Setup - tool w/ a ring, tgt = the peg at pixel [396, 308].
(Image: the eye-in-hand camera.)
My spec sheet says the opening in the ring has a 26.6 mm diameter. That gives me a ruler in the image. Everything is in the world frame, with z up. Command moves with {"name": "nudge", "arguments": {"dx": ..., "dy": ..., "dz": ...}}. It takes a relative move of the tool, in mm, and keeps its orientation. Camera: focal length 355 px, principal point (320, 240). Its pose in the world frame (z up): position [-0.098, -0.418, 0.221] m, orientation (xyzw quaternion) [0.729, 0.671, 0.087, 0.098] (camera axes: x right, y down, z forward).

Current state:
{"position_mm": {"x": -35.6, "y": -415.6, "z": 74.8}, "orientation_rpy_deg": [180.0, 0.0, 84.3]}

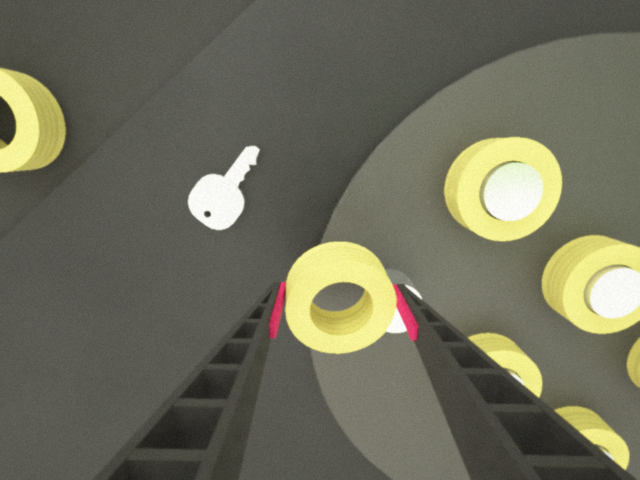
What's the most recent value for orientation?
[180.0, 0.0, 84.3]
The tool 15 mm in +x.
{"name": "nudge", "arguments": {"dx": 15.0, "dy": 0.0, "dz": 0.0}}
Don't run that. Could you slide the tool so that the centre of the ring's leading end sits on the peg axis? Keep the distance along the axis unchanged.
{"name": "nudge", "arguments": {"dx": 15.1, "dy": 27.8, "dz": 0.0}}
